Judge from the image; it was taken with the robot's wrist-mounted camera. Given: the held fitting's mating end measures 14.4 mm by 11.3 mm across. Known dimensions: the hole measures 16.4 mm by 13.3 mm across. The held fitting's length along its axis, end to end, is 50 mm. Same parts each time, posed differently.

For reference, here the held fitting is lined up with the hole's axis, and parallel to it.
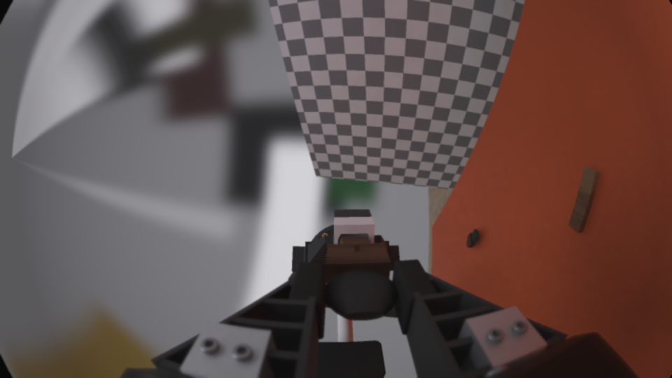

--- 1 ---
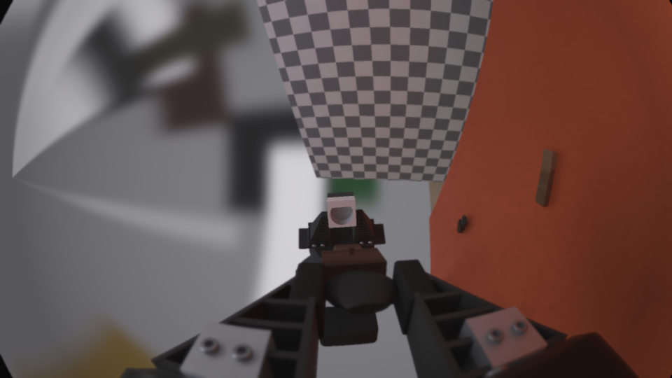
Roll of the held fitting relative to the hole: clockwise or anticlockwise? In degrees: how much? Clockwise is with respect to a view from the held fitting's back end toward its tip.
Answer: 3 deg clockwise
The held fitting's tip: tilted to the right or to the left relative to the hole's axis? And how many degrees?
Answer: 5 deg left
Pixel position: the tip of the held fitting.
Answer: [347, 251]
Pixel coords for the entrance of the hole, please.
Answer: [341, 214]
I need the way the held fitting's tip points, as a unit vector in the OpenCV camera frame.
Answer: [-0.11, -0.10, 0.99]

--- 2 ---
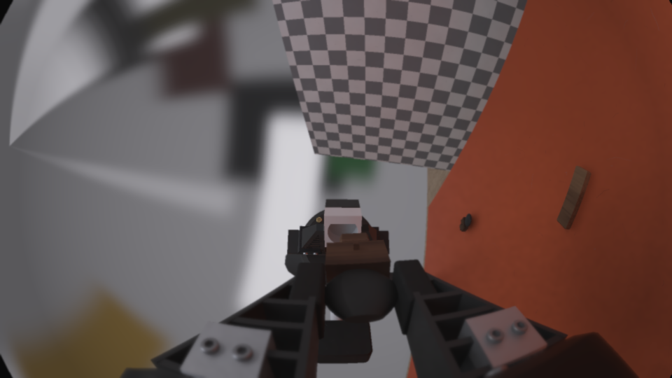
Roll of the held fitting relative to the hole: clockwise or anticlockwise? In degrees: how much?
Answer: 3 deg anticlockwise
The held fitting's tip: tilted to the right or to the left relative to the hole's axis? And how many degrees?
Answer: 0 deg
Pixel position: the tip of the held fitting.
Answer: [354, 240]
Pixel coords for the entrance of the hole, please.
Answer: [342, 232]
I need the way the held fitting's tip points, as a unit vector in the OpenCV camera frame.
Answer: [-0.02, -0.31, 0.95]

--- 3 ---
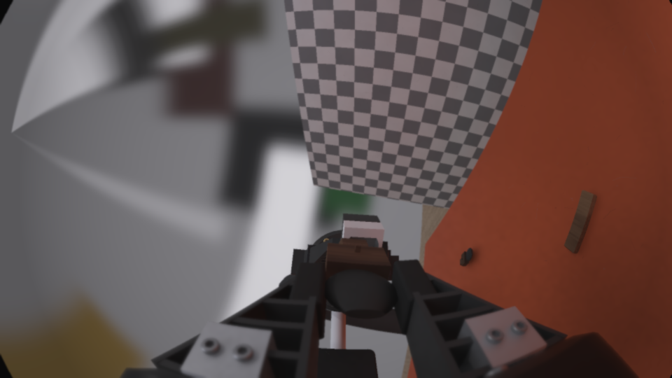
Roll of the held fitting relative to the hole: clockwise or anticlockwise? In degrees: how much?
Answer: 3 deg clockwise
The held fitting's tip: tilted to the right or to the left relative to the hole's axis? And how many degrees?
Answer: 1 deg left
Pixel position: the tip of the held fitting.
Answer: [352, 246]
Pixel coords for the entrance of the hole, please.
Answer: [362, 246]
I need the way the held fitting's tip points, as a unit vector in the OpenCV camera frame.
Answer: [-0.03, -0.20, 0.98]

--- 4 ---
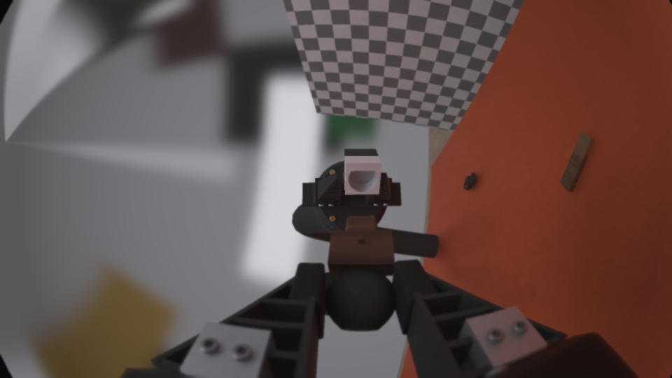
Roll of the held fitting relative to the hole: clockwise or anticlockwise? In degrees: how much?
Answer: 3 deg anticlockwise
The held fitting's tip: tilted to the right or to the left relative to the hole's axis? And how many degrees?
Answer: 6 deg right
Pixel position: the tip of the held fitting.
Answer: [361, 221]
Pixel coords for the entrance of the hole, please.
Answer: [362, 179]
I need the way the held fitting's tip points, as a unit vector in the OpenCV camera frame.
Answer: [0.06, -0.64, 0.77]

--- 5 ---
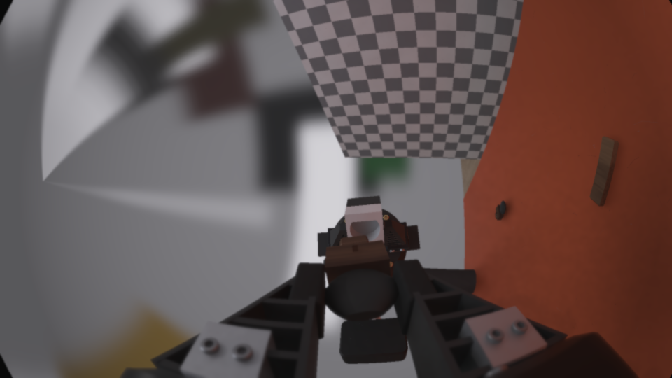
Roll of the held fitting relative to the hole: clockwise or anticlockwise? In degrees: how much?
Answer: 0 deg
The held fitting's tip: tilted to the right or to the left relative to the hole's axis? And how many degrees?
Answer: 6 deg left
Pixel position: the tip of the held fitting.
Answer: [354, 243]
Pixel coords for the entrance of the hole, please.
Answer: [365, 229]
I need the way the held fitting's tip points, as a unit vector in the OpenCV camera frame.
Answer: [-0.01, -0.25, 0.97]

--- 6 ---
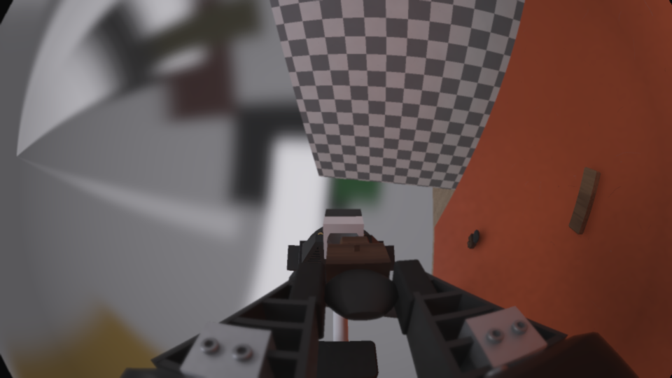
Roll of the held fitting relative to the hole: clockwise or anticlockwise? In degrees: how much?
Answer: 0 deg
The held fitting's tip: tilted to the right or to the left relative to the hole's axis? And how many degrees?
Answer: 1 deg left
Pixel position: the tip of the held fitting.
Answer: [354, 243]
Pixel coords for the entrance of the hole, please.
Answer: [343, 242]
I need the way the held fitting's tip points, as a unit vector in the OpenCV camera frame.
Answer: [-0.01, -0.25, 0.97]

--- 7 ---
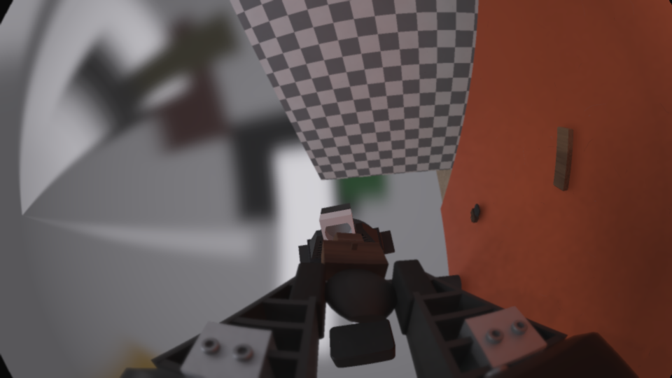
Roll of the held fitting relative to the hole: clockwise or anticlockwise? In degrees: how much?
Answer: 18 deg clockwise
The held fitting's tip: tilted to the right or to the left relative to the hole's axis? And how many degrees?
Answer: 5 deg left
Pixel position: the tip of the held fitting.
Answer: [347, 239]
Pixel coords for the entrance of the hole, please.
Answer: [338, 232]
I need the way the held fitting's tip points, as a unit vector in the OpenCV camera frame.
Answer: [-0.10, -0.32, 0.94]
